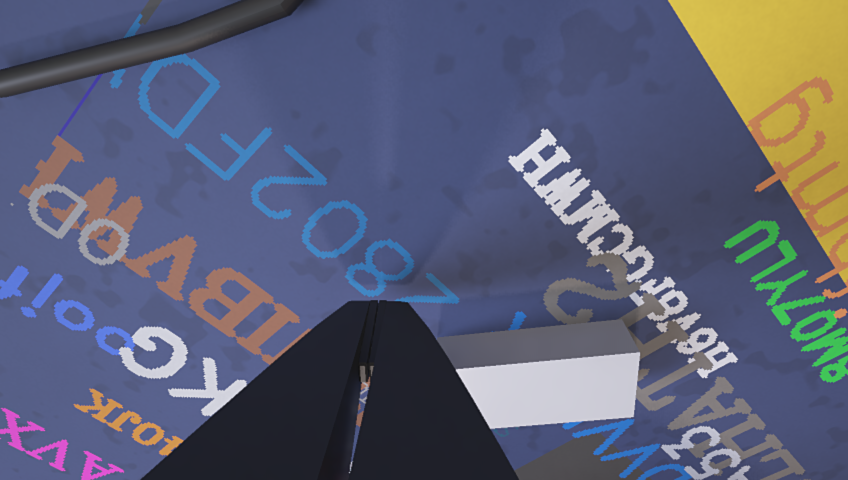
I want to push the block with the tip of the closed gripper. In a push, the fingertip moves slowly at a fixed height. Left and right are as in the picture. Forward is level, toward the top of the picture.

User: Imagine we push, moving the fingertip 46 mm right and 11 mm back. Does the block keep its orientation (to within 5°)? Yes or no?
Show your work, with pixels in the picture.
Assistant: The push goes from (379, 308) to (577, 349).
In the picture, it goes mostly right.
The center of mass is at (533, 376).
The push's line passes above the center of mass.
Pushing right, above the center of mass, turns it clockwise.
Answer: No
